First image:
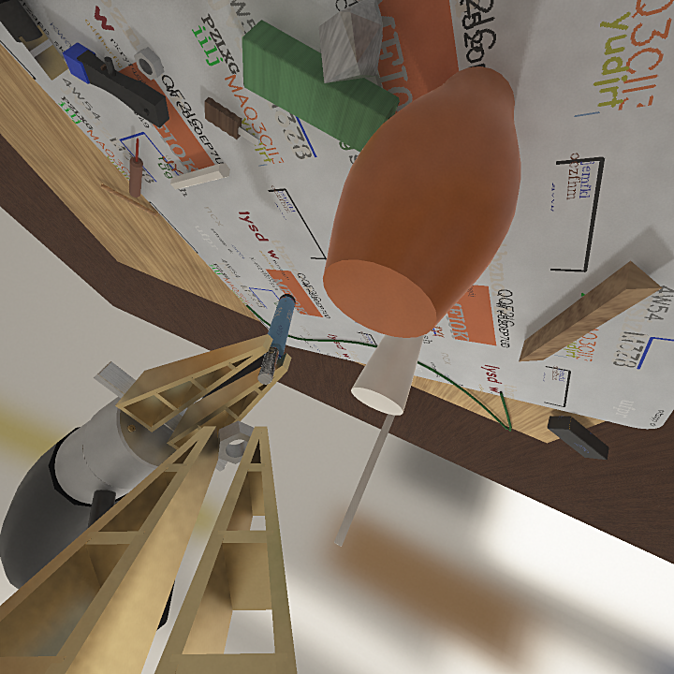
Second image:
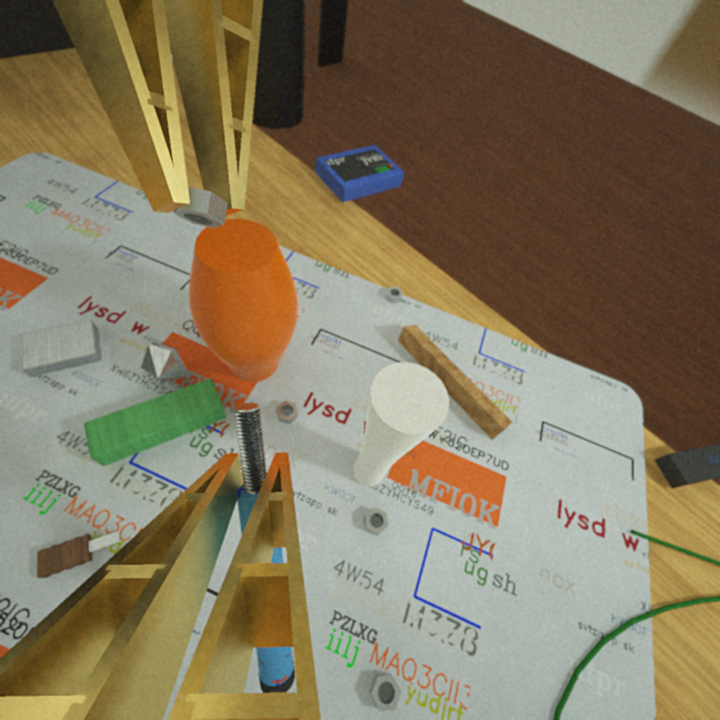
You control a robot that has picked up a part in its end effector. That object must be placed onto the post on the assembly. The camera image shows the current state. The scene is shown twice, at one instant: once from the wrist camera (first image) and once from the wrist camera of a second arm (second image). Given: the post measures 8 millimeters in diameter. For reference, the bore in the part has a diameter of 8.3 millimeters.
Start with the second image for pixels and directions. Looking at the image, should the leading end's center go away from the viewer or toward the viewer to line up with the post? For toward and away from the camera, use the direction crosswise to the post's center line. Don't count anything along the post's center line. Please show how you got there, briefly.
The second image: leading end at (198, 219), post at (247, 406)
The first image: leading end at (235, 435), post at (265, 378)
Let g be the gap along the axis, d the offset away from the second image's camera, and s the offset to the right in the second image
s ≈ -7.5 mm
In the second image it looks 58.2 mm out along the axis: 0.95 g + 0.33 d + 0.01 s = 58.2
In the first image it looks 23.2 mm out along the axis: 0.57 g - 0.79 d + 0.21 s = 23.2
Solving: g = 57.8 mm, d = 10.3 mm
Answer: toward
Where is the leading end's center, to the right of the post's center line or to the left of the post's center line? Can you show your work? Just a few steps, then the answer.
Leading end at (198, 219), post at (247, 406)
Gap along the axis ≈ 58.0 mm
Pushed straight on, it lands at (222, 399)
Its miss has a component of 24.1 px to the left
Scale that way ≈ 3.2 px/mm
Offset = 24.1 / 3.2 = 7.5 mm
Answer: left
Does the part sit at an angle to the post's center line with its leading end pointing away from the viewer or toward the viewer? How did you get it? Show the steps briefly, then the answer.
Leading end at (198, 219)
10 mm back along its center line: (204, 187)
If it were straight, that would be at (194, 183)
The difference has a component of 1.1 px away from the viewer
At about 0.7 px/mm, that's 1.1 / 0.7 = 1.6 mm
Its tail end leans asin(1.6 / 10) = 9° that way, so its leading end points toward the viewer
Answer: toward
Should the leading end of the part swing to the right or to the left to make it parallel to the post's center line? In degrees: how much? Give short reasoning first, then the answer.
Leading end at (198, 219)
10 mm back along its center line: (204, 187)
If it were straight, that would be at (194, 183)
The difference has a component of 9.7 px to the right
At about 3.57 px/mm, that's 9.7 / 3.57 = 2.7 mm
Its tail end leans asin(2.7 / 10) = 16° that way, so its leading end points to the left
Answer: right, 16°
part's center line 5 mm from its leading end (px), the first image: (237, 445)
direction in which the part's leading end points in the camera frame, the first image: [-0.33, -0.44, 0.83]
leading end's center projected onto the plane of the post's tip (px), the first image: (262, 357)
